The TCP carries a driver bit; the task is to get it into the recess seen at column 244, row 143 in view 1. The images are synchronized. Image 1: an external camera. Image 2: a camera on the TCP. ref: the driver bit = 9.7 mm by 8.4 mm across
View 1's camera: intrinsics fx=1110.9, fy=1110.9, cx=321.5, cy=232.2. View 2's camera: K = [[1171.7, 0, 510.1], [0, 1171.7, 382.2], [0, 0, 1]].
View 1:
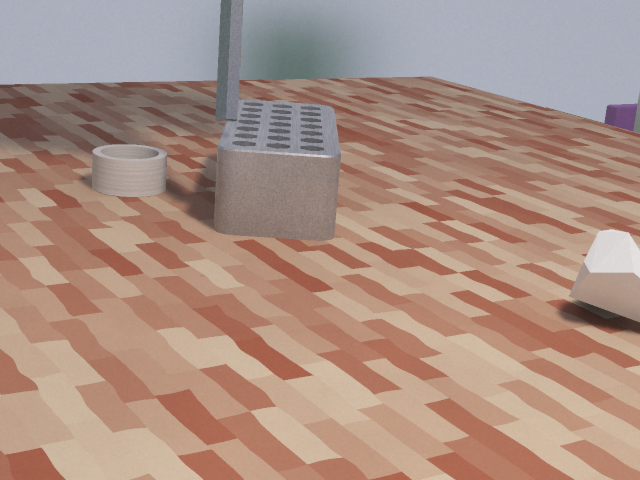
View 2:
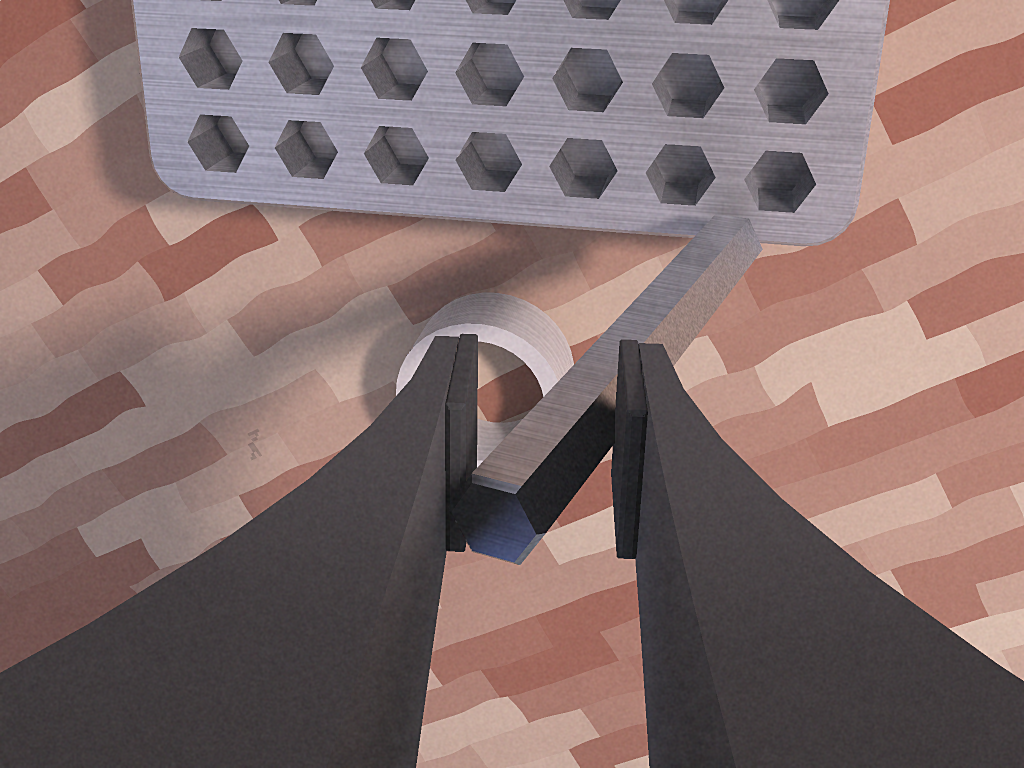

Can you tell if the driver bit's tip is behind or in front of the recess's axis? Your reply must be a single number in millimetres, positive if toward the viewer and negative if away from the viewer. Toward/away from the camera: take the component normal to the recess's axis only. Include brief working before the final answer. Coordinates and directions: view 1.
View 1: tip at [226, 120], recess at [244, 143]
View 2: tip at [730, 242], recess at [780, 181]
Let g be the gap along the axis, d the offset away from view 1's camera, and s the offset to the right in view 1
s ≈ -7.2 mm
In view 1 it looks 8.3 mm out along the axis: 0.98 g + 0.21 d = 8.3
In view 2 it looks -7.7 mm across the axis (right is positive): -0.99 d + 0.15 s = -7.7
Solving: g = 7.0 mm, d = 6.7 mm
=> -6.7
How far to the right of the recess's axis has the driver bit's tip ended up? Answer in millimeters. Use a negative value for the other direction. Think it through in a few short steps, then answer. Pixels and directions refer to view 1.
Tip at [226, 120], recess at [244, 143]
Gap along the axis ≈ 7.1 mm
Pushed straight in, it lands at [225, 138]
Its miss has a component of 18.6 px to the left
Scale that way ≈ 2.59 px/mm
Offset = 18.6 / 2.59 = 7.2 mm
=> -7.2
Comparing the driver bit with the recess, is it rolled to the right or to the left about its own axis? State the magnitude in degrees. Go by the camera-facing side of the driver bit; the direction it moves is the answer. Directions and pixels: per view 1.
0 degrees
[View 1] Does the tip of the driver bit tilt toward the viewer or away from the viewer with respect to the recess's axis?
Toward
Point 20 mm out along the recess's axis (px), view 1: [246, 91]
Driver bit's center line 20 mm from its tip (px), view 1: [229, 69]
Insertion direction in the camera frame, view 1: [-0.07, 0.96, 0.28]
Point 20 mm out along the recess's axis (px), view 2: [783, 223]
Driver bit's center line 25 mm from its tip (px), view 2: [679, 303]
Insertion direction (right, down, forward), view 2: [0.18, -0.43, 0.89]
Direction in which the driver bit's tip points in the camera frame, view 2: [0.42, -0.41, 0.81]
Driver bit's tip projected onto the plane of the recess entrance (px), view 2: [731, 227]
